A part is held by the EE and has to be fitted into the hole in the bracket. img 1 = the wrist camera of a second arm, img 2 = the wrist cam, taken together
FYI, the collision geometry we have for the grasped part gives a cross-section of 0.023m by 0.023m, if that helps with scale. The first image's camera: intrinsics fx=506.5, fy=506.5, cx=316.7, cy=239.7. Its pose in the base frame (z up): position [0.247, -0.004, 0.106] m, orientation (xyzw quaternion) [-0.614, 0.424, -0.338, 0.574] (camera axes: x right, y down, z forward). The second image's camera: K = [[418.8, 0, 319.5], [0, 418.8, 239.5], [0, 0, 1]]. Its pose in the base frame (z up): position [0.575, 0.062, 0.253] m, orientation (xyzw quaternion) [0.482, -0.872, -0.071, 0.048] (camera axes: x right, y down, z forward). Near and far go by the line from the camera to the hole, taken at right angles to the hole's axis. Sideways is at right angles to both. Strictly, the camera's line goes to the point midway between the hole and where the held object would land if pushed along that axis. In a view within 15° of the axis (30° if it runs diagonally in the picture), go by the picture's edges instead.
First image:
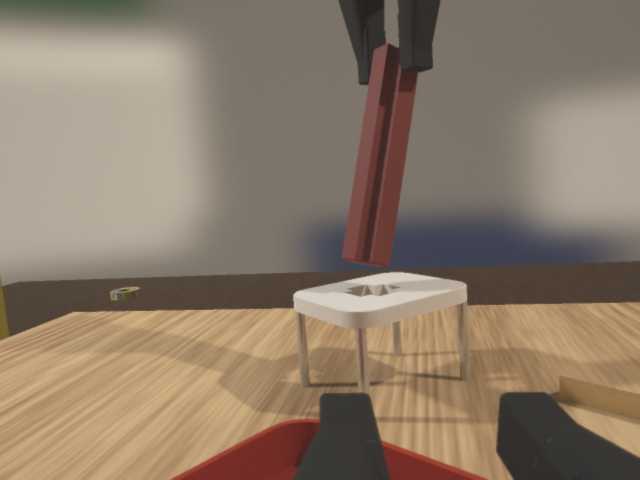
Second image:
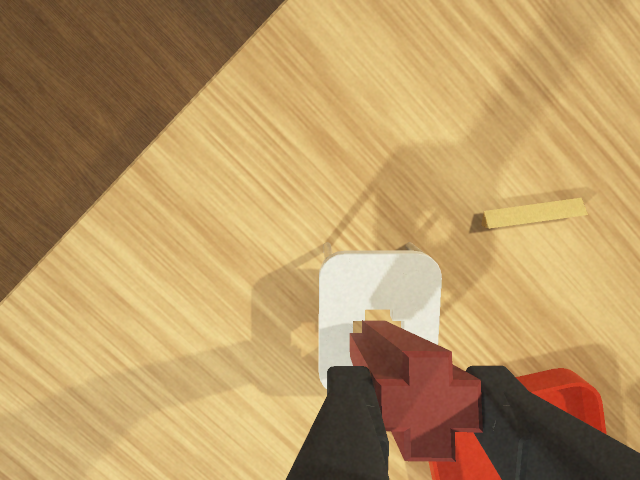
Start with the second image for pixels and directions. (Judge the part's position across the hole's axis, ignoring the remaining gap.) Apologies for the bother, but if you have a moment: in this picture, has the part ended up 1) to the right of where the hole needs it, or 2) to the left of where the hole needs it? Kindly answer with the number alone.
2
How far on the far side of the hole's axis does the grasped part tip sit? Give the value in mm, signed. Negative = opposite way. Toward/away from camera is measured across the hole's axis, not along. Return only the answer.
-1.6
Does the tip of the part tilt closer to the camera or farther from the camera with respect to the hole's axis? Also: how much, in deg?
17° farther
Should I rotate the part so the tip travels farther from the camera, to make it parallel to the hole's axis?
no
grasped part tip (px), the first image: (365, 264)
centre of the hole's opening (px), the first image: (372, 290)
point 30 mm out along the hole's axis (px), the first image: (368, 231)
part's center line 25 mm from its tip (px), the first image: (372, 216)
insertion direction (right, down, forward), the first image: [0.07, 0.99, 0.11]
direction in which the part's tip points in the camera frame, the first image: [-0.16, 0.98, -0.08]
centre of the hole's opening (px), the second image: (378, 334)
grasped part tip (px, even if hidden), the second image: (373, 344)
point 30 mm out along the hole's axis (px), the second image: (388, 360)
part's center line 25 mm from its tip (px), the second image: (379, 351)
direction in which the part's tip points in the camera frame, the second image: [0.02, 0.13, 0.99]
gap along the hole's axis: 12.9 mm
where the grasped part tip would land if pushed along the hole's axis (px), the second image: (369, 333)
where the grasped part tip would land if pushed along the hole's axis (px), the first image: (367, 288)
